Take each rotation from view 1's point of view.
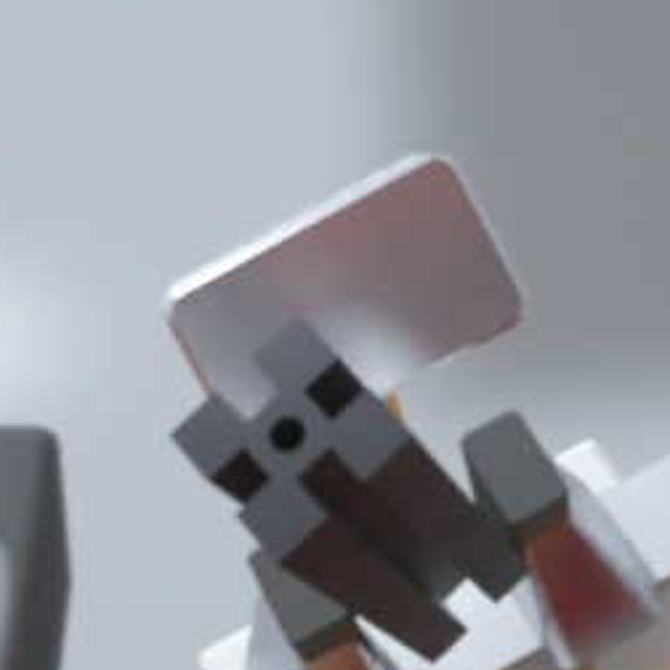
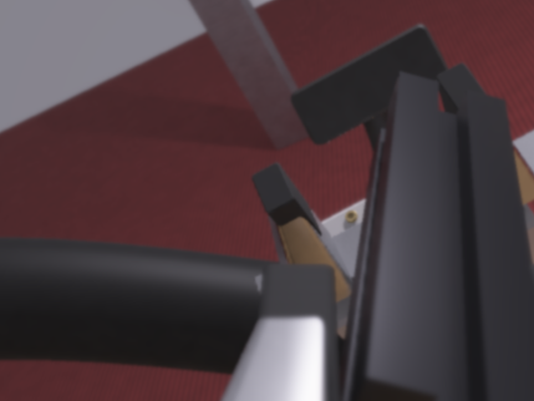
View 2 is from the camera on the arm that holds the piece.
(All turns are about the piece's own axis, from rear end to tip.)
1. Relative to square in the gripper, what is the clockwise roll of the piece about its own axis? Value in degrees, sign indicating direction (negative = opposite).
-12

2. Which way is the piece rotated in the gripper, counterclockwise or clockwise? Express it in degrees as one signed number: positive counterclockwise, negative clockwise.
12
